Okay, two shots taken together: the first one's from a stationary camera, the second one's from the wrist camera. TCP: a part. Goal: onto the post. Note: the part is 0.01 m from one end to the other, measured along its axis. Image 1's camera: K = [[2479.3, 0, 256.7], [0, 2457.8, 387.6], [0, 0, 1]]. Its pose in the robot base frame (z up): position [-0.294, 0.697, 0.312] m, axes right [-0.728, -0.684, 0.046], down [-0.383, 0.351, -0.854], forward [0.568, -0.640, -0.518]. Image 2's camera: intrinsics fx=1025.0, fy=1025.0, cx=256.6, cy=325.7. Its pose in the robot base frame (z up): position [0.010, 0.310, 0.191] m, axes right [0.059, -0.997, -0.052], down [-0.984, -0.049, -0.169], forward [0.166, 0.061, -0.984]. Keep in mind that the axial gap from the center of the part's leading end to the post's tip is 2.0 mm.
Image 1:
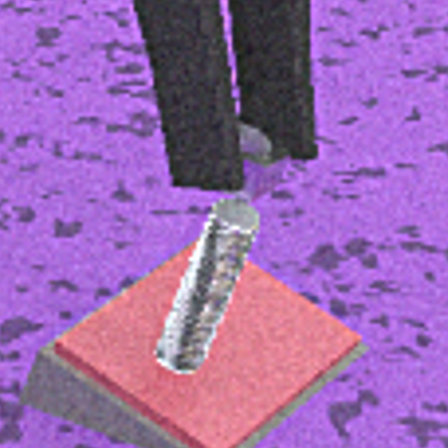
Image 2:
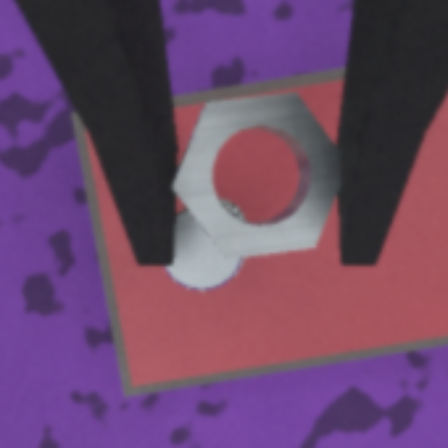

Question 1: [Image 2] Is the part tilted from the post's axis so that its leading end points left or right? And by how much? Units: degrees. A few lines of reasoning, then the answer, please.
Leading end at (253, 175)
10 mm back along its center line: (261, 176)
If it were straight, that would be at (252, 175)
The difference has a component of 8.9 px right
At about 8.09 px/mm, that's 8.9 / 8.09 = 1.1 mm
Its tail end leans asin(1.1 / 10) = 6° that way, so its leading end points left
=> 6° left
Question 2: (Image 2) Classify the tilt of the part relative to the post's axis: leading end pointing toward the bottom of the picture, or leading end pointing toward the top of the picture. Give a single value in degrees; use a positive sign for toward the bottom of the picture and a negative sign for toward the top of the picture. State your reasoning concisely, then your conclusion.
Leading end at (253, 175)
10 mm back along its center line: (261, 176)
If it were straight, that would be at (252, 175)
The difference has a component of 0.3 px toward the bottom of the picture
At about 8.18 px/mm, that's 0.3 / 8.18 = 0.0 mm
Its tail end leans asin(0.0 / 10) = 0° that way
=> 0
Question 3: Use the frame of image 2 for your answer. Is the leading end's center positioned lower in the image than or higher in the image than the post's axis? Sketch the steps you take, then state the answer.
Leading end at (253, 175), post at (201, 248)
Gap along the axis ≈ 2.0 mm
Pushed straight on, it lands at (253, 175)
Its miss has a component of 72.7 px toward the top of the picture
Scale that way ≈ 7.41 px/mm
Offset = 72.7 / 7.41 = 9.8 mm
=> higher
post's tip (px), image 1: (237, 213)
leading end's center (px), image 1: (229, 173)
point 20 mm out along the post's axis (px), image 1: (264, 145)
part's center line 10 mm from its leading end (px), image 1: (246, 139)
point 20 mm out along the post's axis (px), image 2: (192, 260)
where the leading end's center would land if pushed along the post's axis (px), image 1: (226, 180)
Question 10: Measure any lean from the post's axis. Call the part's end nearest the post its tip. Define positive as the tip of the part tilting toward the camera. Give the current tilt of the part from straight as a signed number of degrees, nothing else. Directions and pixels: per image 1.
5
